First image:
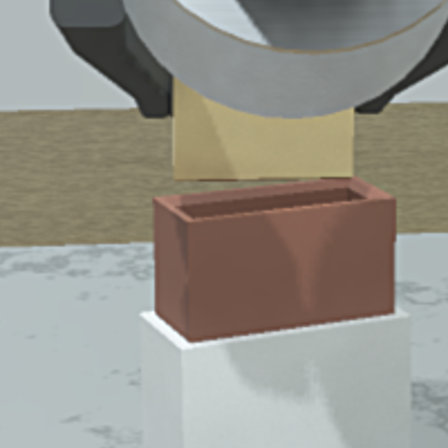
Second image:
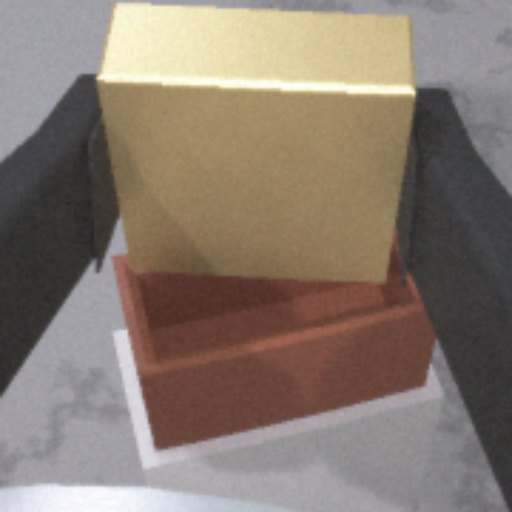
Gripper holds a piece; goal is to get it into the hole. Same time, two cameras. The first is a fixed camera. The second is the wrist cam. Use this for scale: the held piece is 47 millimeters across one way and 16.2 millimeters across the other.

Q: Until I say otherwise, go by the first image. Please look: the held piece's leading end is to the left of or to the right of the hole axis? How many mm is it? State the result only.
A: left, 3 mm

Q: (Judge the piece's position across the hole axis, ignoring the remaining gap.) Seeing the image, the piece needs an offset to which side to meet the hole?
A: The right

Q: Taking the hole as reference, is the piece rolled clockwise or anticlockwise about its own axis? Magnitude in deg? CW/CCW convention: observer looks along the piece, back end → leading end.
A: clockwise, 18°

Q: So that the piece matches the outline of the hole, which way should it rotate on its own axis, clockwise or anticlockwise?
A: anticlockwise

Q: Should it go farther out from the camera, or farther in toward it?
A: Farther in toward the camera, 5 mm.

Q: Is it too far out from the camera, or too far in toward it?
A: Too far out from the camera, 5 mm.

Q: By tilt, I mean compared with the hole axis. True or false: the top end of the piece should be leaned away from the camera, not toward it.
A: True

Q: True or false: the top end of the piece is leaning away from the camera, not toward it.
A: False
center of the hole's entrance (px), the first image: [275, 197]
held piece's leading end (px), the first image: [262, 172]
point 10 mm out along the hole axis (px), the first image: [274, 161]
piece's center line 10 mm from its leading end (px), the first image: [262, 137]
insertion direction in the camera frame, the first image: [-0.03, 0.98, 0.21]
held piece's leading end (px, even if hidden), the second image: [260, 243]
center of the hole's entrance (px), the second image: [274, 282]
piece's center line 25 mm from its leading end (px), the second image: [259, 163]
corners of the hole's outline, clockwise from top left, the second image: [135, 268], [383, 215], [416, 294], [155, 354]
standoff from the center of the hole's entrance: 6 mm
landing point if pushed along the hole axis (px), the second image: [260, 260]
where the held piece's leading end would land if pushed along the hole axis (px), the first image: [262, 193]
